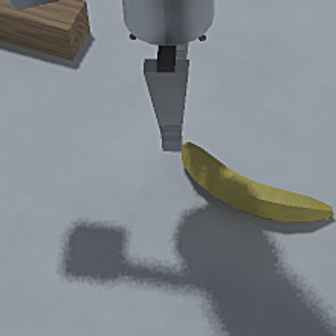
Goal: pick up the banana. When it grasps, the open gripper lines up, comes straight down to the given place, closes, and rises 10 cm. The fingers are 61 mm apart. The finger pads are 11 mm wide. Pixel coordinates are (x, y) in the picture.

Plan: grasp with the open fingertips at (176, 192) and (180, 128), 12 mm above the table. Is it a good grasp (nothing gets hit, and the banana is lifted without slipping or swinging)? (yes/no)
no
